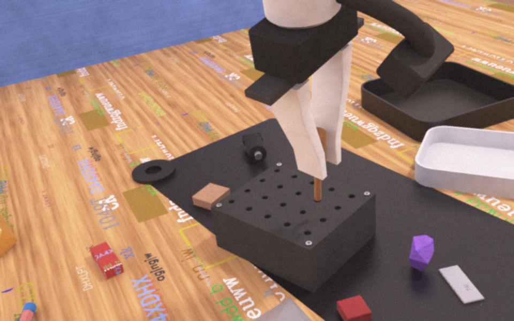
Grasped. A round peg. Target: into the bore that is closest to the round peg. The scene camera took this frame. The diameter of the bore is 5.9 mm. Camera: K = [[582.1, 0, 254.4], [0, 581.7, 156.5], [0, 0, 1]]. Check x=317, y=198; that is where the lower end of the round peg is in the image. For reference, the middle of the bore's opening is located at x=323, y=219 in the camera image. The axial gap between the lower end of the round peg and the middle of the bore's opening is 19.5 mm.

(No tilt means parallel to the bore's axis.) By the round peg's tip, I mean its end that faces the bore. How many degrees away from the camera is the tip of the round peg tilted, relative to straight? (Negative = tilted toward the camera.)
16°
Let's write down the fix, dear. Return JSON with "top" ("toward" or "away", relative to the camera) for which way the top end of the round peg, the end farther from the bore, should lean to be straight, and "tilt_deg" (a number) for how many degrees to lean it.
{"top": "away", "tilt_deg": 16}
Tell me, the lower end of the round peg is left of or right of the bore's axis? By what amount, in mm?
left, 3 mm
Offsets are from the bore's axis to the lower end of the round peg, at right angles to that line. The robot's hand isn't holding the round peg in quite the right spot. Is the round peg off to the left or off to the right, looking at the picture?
It's off to the left.
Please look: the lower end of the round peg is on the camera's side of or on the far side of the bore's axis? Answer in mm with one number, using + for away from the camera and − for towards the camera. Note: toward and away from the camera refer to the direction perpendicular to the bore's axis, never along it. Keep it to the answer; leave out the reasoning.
3
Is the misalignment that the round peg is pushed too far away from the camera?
Yes
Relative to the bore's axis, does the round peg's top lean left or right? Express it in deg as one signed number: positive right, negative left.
2
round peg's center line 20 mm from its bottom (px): x=317, y=182
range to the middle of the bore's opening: 49.5 cm
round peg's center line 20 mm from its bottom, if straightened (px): x=316, y=177
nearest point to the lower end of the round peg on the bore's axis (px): x=321, y=200
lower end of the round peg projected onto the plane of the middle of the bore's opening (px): x=319, y=217
